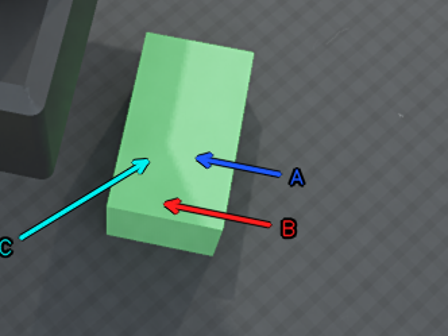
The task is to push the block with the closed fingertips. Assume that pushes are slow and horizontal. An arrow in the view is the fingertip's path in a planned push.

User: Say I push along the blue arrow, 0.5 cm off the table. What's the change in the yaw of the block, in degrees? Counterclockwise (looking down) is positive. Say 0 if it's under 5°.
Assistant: 0
